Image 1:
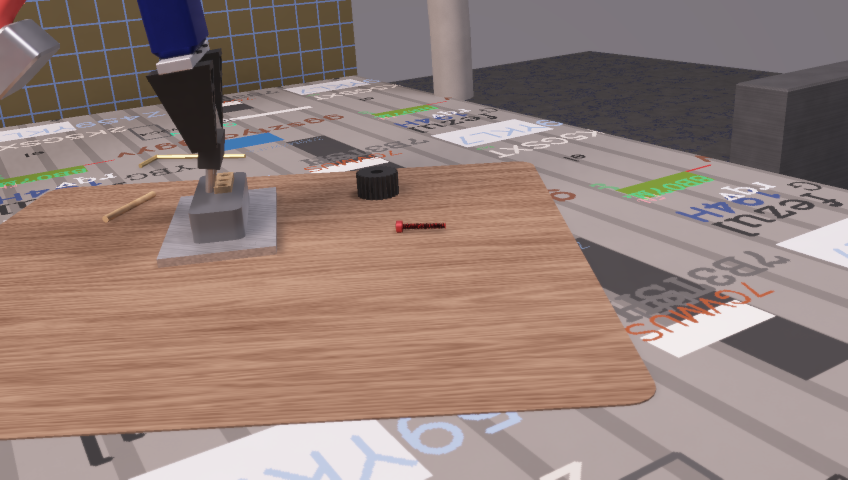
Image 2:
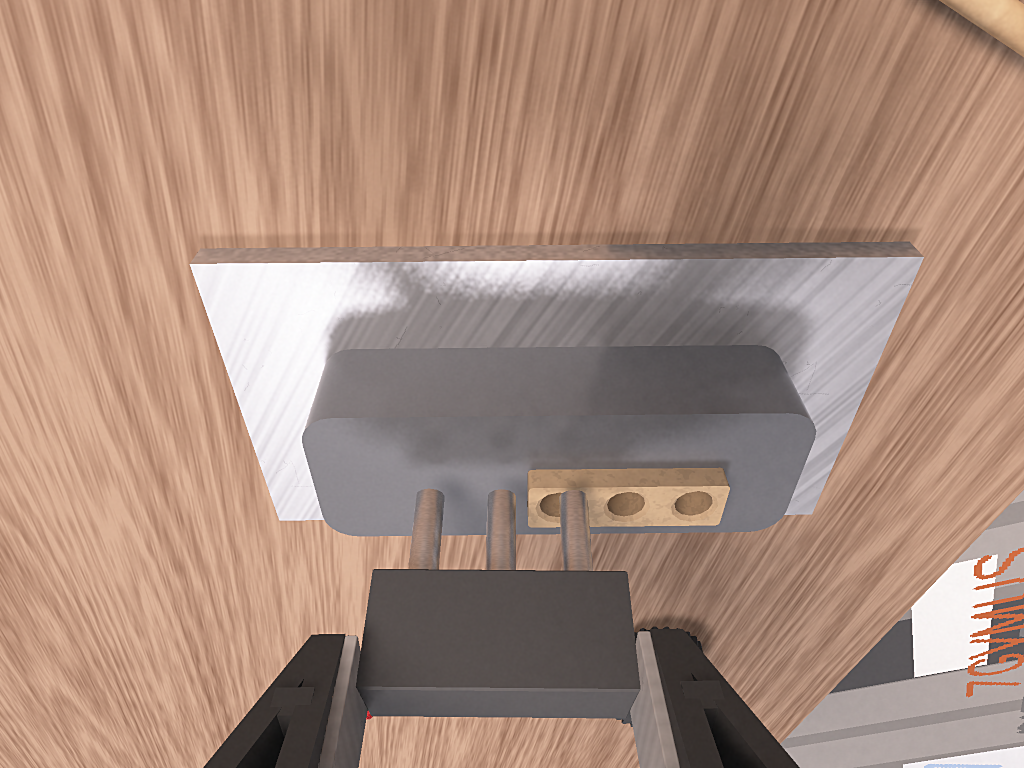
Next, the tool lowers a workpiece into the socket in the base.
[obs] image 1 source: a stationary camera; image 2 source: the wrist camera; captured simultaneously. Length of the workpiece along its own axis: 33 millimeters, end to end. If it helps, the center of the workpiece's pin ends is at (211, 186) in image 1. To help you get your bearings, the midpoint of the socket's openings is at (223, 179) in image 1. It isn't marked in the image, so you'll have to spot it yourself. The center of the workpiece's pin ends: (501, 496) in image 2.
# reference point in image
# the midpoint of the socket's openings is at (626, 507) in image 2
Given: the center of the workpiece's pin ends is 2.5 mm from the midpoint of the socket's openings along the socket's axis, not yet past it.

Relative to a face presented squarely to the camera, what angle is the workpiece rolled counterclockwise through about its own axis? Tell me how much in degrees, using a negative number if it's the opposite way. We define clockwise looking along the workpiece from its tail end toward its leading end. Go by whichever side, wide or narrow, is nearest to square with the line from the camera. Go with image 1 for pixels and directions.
-5

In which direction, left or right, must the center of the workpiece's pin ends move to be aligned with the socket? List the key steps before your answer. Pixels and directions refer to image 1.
Leading end at (211, 186), socket at (223, 179)
Gap along the axis ≈ 2.5 mm
Pushed straight in, it lands at (211, 189)
Its miss has a component of 13.6 px left
Scale that way ≈ 1.61 px/mm
Offset = 13.6 / 1.61 = 8.4 mm
Answer: right

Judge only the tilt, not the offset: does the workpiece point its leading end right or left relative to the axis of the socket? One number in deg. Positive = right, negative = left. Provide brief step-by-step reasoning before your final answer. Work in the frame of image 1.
Leading end at (211, 186)
20 mm back along its center line: (211, 155)
If it were straight, that would be at (206, 154)
The difference has a component of 5.4 px right
At about 1.67 px/mm, that's 5.4 / 1.67 = 3.2 mm
Its tail end leans asin(3.2 / 20) = 9° that way, so its leading end points left
Answer: -9

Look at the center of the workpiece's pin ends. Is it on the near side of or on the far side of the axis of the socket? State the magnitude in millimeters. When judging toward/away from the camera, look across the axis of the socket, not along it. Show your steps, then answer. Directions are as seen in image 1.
Image 1: leading end at (211, 186), socket at (223, 179)
Image 2: leading end at (501, 496), socket at (626, 507)
Let g be the gap along the axis, d the offset away from image 1's camera, and s the offset to the right in image 1
s ≈ -8.5 mm
In image 1 it looks -3.1 mm out along the axis: 0.97 g + 0.26 d = -3.1
In image 2 it looks -20.1 mm across the axis (right is positive): 0.99 d - 0.11 s = -20.1
Solving: g = 2.5 mm, d = -21.2 mm
Answer: near side, 21.2 mm

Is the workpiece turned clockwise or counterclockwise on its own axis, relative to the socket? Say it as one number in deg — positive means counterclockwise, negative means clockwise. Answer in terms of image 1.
-1
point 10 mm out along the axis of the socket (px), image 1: (221, 164)
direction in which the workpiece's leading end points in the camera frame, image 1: [-0.11, 0.93, 0.34]
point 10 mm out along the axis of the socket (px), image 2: (635, 554)
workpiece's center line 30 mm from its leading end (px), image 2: (498, 683)
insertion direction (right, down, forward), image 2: [-0.01, -0.64, 0.77]
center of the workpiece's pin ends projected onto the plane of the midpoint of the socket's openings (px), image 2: (501, 485)
